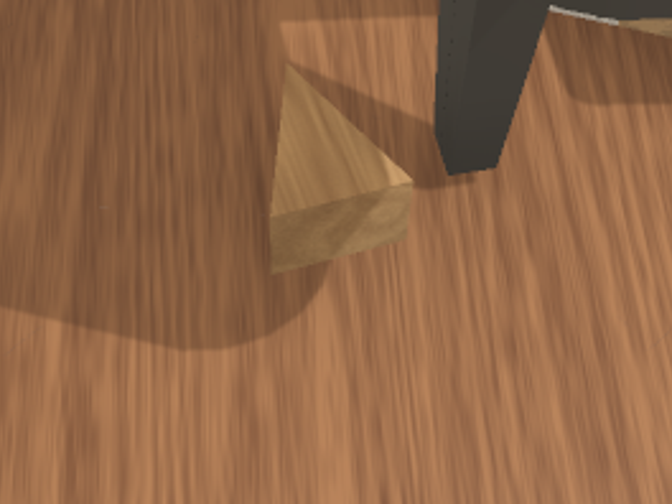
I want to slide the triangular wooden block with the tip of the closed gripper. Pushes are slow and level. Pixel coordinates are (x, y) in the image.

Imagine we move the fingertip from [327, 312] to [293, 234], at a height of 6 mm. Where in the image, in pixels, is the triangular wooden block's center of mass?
[321, 182]

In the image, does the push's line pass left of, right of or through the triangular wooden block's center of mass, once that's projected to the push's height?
Left of it

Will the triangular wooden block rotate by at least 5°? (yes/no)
yes
